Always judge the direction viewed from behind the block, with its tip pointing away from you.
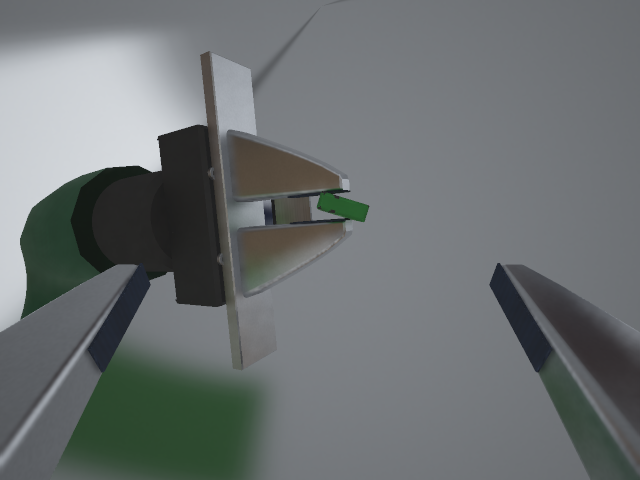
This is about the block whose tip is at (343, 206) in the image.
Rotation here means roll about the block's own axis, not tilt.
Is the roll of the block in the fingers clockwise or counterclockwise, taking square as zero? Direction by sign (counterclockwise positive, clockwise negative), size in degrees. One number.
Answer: 21.6
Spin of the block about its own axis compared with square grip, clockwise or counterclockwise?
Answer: counterclockwise
